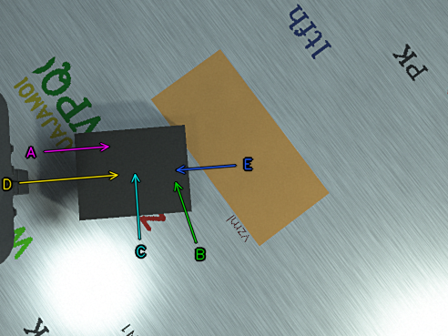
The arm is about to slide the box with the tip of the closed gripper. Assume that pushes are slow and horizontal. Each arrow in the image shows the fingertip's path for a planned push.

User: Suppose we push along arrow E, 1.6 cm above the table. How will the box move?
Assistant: It slides along with almost no turn.
